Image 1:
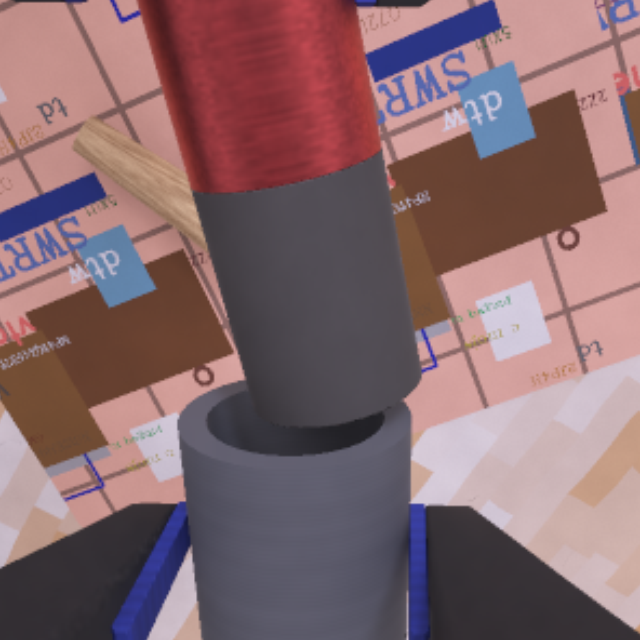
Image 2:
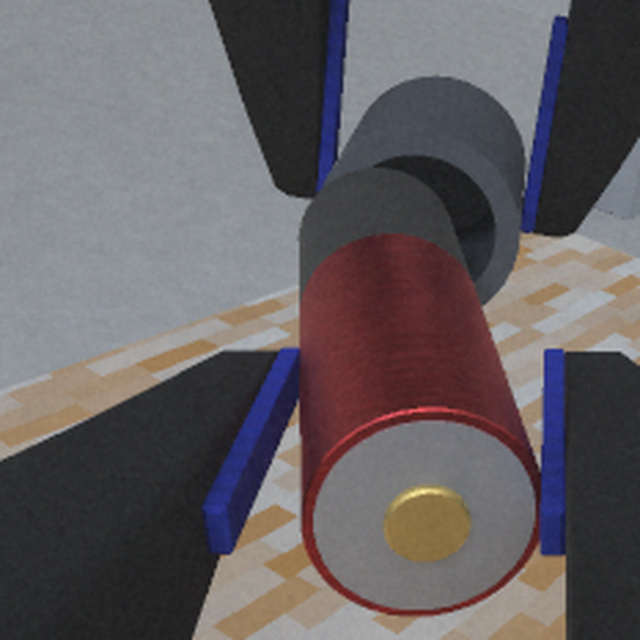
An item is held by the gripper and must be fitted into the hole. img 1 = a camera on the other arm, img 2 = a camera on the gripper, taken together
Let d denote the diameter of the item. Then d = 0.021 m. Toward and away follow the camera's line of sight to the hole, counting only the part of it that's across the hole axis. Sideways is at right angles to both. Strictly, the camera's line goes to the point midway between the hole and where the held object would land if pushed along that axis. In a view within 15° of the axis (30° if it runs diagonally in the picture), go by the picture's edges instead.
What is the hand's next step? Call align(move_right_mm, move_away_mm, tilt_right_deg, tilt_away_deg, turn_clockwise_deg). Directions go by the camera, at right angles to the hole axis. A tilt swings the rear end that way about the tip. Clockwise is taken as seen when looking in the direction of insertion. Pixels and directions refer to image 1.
align(-5.2, -0.8, 11, 1, 0)
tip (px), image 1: (338, 389)
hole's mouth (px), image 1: (296, 416)
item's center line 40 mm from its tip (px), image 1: (253, 26)
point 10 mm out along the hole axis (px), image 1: (292, 338)
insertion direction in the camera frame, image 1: [-0.02, 0.86, 0.50]
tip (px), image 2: (376, 241)
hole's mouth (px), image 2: (417, 231)
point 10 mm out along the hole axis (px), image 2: (409, 257)
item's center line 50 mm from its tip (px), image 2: (407, 410)
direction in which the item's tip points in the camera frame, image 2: [-0.18, -0.44, 0.88]
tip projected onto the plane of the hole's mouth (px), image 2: (379, 234)
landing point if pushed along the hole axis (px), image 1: (338, 413)
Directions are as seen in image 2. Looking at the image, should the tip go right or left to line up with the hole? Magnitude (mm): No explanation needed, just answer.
right, 4.7 mm
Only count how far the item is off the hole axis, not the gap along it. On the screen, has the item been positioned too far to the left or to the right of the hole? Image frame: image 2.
It has been positioned too far to the left.
